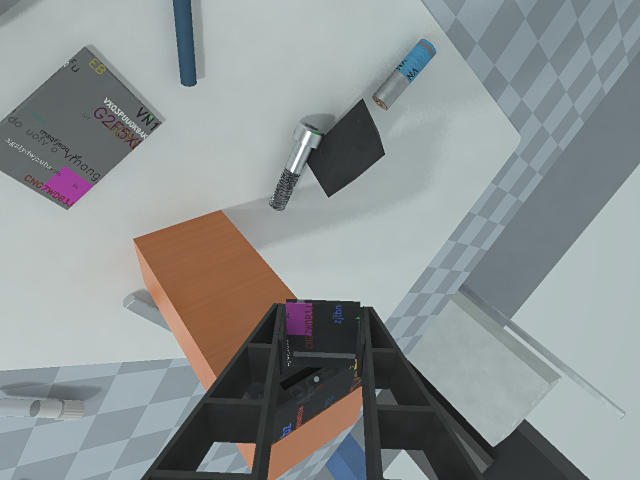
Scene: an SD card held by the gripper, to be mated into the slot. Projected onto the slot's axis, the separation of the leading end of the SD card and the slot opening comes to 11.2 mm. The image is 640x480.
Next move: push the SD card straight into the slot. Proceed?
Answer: Not yet. Tilt the SD card's tail end 4° to the right and 5° toward the viewer, pivoting on its leading end. Turn it 38° anticlockwise, as seen from its tail end. Shift the SD card 4 mm to the left and 4 mm away from the viewer. Then slide it straight in.

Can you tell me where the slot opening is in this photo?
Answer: (309, 370)

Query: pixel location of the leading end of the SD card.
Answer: (320, 365)

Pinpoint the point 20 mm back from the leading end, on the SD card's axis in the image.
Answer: (322, 327)

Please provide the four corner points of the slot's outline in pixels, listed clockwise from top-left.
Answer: (279, 383), (332, 351), (338, 358), (284, 390)

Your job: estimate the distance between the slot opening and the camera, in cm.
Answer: 17.7 cm

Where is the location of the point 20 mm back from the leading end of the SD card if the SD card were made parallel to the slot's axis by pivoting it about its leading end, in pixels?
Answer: (326, 332)

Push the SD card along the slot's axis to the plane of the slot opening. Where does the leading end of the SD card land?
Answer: (318, 381)
